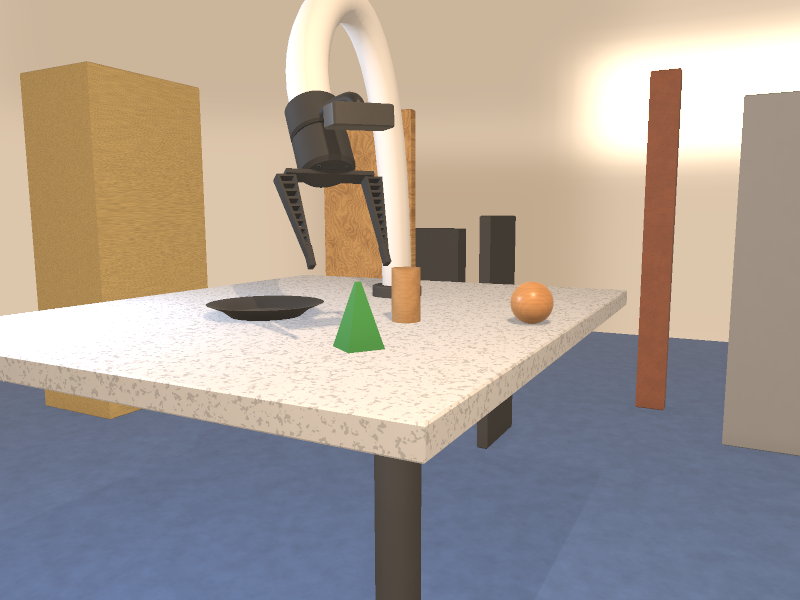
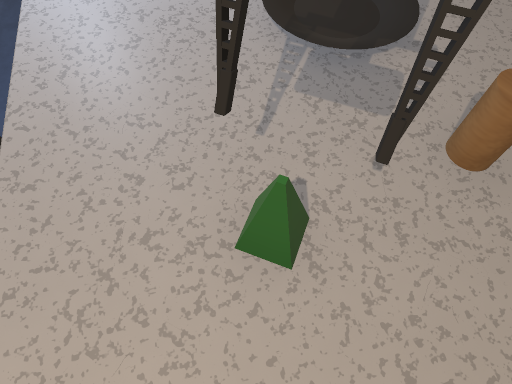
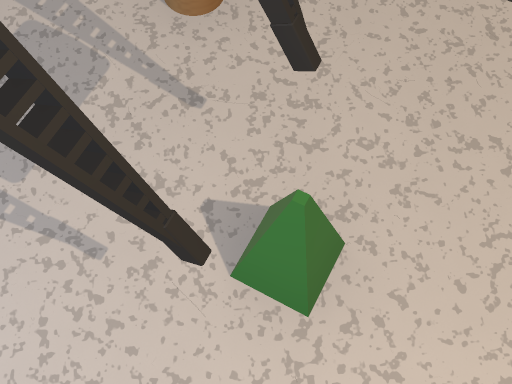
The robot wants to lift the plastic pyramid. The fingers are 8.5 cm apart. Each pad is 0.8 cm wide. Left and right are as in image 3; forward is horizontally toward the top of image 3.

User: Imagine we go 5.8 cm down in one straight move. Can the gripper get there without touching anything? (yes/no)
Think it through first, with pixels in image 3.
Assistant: Path of the gripper's tip: (256, 152) to (254, 214)
Height above the table: 8.9 cm to 3.2 cm
Nothing is in the way.
Answer: yes
